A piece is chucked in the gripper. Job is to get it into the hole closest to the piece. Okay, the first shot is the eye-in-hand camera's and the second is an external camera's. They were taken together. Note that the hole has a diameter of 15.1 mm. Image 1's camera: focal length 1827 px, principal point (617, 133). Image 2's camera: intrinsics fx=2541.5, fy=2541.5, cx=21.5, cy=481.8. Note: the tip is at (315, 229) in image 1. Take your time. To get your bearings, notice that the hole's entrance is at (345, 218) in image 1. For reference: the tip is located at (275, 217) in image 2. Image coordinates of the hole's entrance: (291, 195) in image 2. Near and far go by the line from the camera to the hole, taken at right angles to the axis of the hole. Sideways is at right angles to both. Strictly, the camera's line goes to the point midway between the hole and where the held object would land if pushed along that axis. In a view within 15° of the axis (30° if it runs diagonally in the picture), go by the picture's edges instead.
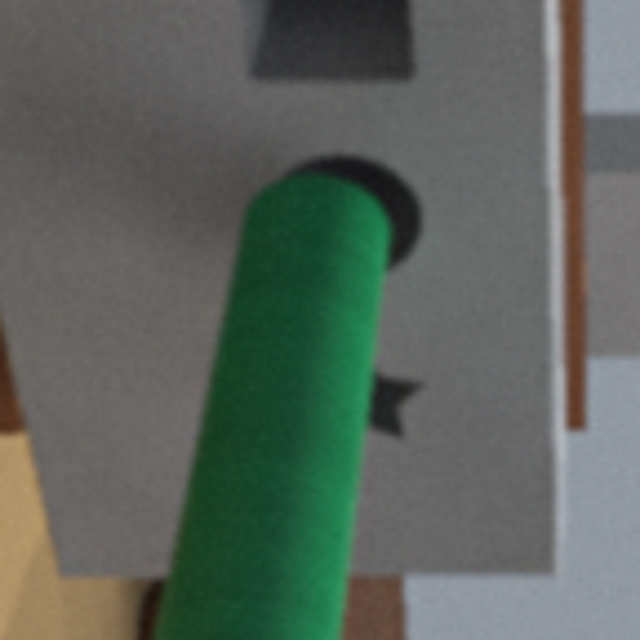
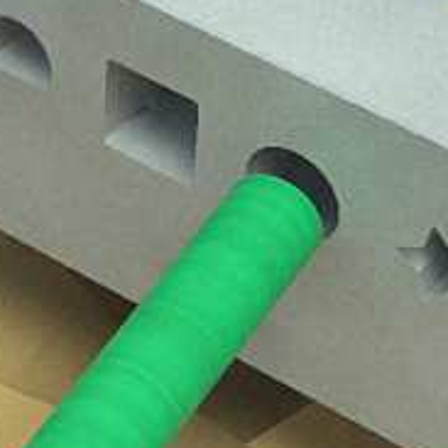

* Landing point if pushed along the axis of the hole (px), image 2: (286, 206)
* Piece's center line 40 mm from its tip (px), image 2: (128, 406)
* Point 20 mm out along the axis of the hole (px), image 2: (205, 278)
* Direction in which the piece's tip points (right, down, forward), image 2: [0.52, -0.65, 0.56]

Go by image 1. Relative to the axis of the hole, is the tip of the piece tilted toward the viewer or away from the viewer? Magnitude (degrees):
Toward, 7°
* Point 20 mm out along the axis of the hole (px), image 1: (320, 353)
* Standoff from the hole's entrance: 2.6 mm
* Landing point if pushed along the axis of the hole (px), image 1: (319, 213)

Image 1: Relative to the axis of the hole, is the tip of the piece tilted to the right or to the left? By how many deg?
Left, 1°

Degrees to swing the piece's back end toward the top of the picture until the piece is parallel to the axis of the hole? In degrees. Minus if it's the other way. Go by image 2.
6

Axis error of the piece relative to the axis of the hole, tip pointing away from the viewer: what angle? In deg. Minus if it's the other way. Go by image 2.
3

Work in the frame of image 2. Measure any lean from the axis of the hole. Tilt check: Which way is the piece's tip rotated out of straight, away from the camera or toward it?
The tip is rotated 3° away from the camera.

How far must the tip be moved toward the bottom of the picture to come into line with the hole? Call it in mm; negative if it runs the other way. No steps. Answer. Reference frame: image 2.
-0.6

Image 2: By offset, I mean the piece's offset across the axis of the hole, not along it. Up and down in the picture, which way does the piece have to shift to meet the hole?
Up
